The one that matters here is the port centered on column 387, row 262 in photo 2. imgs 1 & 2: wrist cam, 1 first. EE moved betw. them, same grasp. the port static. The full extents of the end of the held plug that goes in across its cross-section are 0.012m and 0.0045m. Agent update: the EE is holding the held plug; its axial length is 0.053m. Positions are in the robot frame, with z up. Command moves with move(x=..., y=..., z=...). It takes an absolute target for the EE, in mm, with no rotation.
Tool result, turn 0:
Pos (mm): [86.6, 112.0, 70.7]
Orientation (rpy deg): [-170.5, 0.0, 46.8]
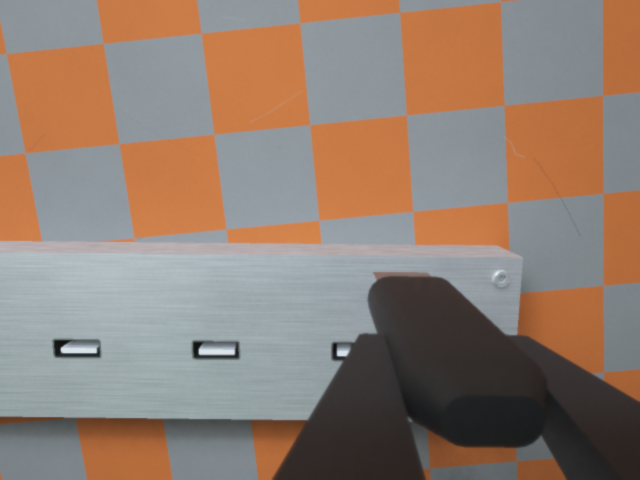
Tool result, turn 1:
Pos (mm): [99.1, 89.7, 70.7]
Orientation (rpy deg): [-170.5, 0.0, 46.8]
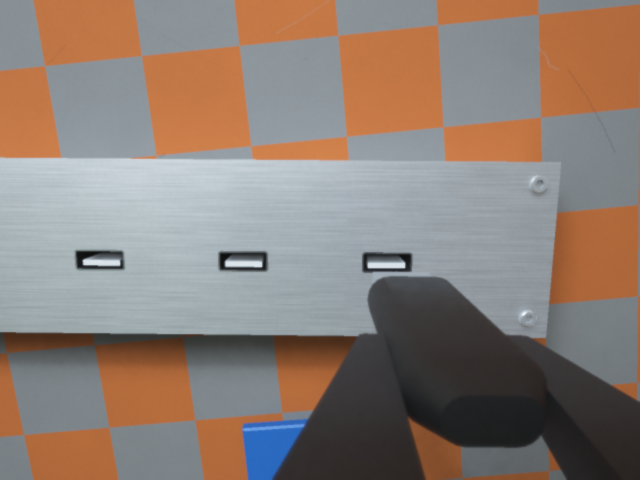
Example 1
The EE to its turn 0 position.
move(x=86.6, y=112.0, z=70.7)
